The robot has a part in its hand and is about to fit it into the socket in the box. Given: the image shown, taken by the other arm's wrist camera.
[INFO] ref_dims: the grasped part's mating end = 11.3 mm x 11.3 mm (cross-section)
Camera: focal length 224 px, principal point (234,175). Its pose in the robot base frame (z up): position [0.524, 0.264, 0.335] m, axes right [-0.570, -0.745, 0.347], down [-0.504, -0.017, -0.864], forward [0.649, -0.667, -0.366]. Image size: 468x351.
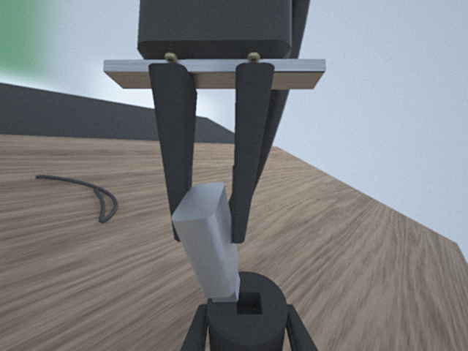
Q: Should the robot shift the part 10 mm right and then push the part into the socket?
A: Not yet. Tilt the part's tail end 11° right, pivoting on its tip. Turn it 7° counterclockwise, as seen from its tail end. Then make that move, and guide it straight in.
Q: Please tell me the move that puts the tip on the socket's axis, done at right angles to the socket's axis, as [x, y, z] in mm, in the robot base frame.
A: [-5.7, -7.8, 3.6]
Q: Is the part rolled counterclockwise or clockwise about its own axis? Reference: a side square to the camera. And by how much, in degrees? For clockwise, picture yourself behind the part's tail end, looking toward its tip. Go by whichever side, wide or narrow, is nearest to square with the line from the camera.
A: 22° clockwise
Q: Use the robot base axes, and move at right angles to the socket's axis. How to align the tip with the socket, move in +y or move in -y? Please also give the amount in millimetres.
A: 8 mm -y
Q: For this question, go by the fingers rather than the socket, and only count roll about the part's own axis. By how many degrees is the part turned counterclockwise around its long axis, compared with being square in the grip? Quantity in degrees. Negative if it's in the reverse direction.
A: -4
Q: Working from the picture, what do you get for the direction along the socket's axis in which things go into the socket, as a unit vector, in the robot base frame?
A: [-0.22, -0.27, -0.94]
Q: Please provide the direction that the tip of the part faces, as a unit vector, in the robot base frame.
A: [-0.32, -0.41, -0.85]
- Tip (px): (227,291)
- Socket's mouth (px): (248,302)
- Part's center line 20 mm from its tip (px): (217,258)
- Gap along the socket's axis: 8 mm
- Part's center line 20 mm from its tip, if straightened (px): (226,257)
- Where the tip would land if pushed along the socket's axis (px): (227,302)
